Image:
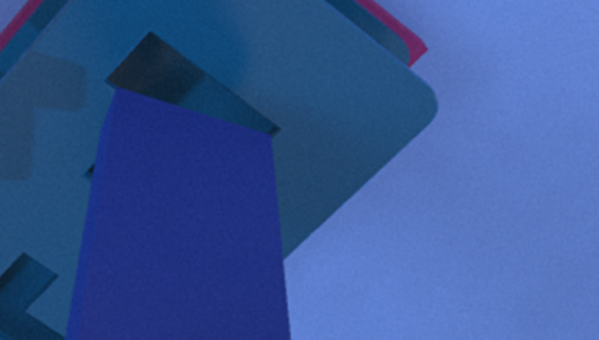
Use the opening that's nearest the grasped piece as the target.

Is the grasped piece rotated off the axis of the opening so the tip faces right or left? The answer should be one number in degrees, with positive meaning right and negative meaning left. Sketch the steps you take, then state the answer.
Tip at (168, 169)
30 mm back along its center line: (159, 313)
If it were straight, that would be at (174, 298)
The difference has a component of 14.9 px left
At about 7.98 px/mm, that's 14.9 / 7.98 = 1.9 mm
Its back end leans asin(1.9 / 30) = 4° that way, so its tip points right
Answer: 4
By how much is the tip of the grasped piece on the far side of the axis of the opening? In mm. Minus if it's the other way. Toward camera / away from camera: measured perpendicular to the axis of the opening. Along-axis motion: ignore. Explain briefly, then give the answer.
Tip at (168, 169), opening at (160, 138)
Gap along the axis ≈ 11.3 mm
Pushed straight in, it lands at (166, 132)
Its miss has a component of 6.7 px toward the camera
Scale that way ≈ 5.34 px/mm
Offset = 6.7 / 5.34 = 1.3 mm
Answer: -1.3
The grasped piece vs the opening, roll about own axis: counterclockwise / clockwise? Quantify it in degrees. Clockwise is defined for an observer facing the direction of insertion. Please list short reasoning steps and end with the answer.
Across its tip, its midline runs from (100, 148) to (236, 189)
Matched to the opening, that would run from (112, 129) to (222, 207)
So it's rolled about 21° counterclockwise
Answer: counterclockwise, 21°
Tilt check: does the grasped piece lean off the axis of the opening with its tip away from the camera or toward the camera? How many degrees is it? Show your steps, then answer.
If it were straight, the grasped piece would be seen about 32° from end-on
It's seen about 37° from end-on
Its back end leans 37 - 32 = 5° away from the camera, so its tip points toward the camera
Answer: toward, 5°
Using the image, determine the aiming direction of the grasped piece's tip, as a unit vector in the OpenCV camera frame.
[0.09, -0.45, 0.89]
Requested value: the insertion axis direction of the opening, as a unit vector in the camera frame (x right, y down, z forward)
[0.03, -0.37, 0.93]
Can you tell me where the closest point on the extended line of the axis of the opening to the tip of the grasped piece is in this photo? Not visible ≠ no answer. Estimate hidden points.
(161, 176)
